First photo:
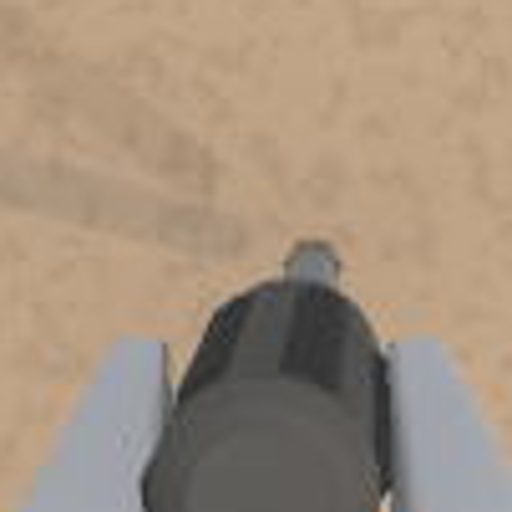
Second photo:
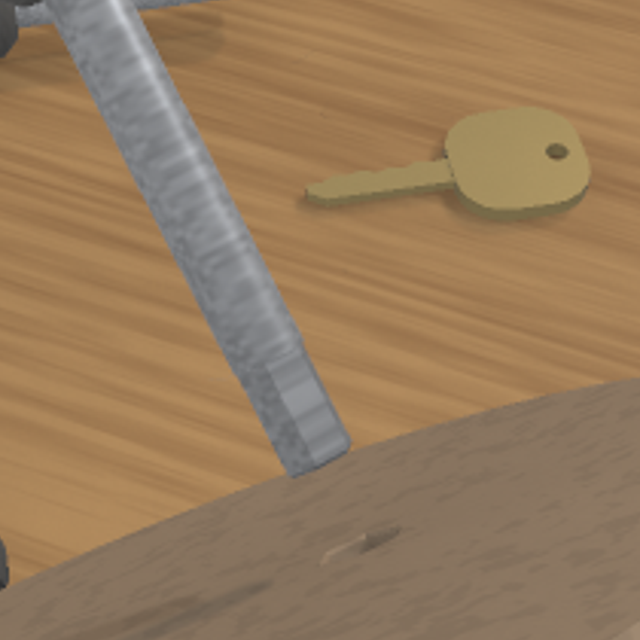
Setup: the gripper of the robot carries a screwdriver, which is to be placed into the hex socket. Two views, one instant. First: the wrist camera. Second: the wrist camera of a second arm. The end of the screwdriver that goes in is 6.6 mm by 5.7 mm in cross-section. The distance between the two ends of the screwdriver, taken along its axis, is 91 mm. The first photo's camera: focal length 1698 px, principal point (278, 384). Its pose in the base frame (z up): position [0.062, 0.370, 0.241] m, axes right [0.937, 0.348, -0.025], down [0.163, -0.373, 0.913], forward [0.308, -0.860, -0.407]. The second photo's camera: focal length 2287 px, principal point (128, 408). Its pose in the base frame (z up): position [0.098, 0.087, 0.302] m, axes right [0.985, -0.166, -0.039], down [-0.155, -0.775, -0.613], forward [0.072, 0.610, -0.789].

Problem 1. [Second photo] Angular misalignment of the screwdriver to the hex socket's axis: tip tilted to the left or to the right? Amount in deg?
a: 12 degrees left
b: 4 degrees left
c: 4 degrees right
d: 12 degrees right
c
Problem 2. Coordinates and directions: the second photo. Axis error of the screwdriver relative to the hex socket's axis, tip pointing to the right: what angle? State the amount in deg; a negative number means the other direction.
+4
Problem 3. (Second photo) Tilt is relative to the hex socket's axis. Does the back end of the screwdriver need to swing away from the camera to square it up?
No
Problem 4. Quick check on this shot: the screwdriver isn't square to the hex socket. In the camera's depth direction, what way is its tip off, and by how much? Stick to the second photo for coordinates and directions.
Toward the camera, 2°
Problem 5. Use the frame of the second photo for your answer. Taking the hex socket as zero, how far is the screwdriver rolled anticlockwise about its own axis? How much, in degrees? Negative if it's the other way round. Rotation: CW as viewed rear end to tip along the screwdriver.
+2
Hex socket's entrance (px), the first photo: (311, 267)
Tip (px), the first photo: (313, 273)
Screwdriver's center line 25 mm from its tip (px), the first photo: (304, 315)
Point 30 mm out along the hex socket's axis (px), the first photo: (316, 331)
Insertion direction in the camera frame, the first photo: [0.00, -0.29, 0.96]
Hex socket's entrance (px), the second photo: (360, 545)
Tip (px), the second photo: (322, 462)
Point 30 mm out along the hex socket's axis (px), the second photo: (225, 218)
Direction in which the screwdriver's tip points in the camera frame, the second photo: [0.46, 0.89, 0.06]
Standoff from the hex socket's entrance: 7.6 mm
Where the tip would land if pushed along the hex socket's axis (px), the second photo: (356, 544)
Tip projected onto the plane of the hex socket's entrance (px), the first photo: (312, 259)
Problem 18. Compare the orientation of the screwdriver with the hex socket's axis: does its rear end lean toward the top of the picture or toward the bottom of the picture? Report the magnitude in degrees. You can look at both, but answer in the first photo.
3 degrees up
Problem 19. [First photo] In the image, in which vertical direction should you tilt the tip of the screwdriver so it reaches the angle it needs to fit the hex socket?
Up
